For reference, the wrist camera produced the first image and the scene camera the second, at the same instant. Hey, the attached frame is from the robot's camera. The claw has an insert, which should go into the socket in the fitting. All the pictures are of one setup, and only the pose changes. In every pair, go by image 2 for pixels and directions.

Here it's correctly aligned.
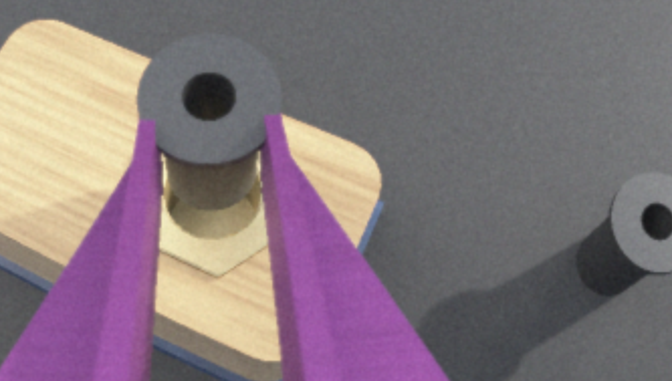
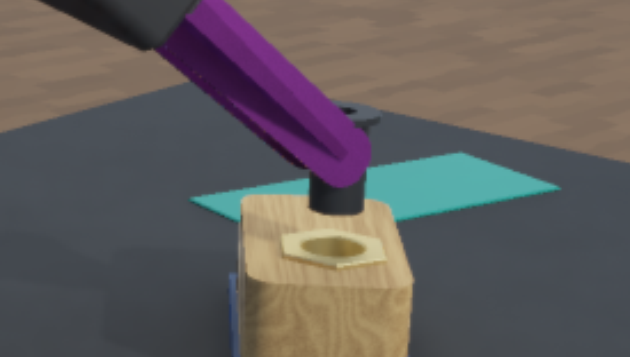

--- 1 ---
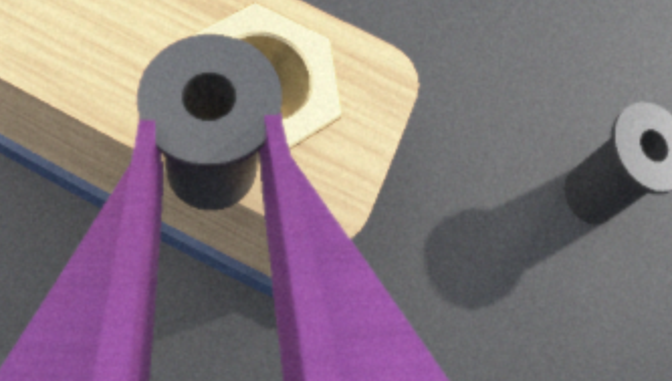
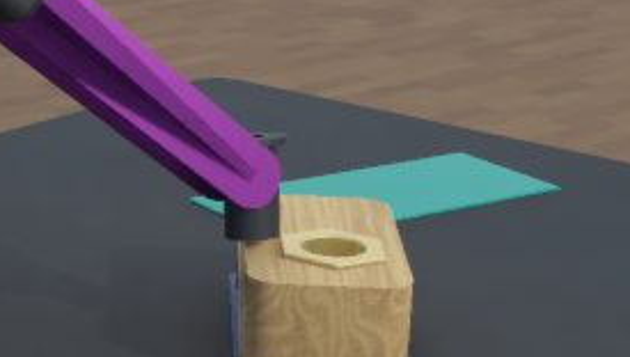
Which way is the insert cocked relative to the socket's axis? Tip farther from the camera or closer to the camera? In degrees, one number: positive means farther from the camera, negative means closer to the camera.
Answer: -9
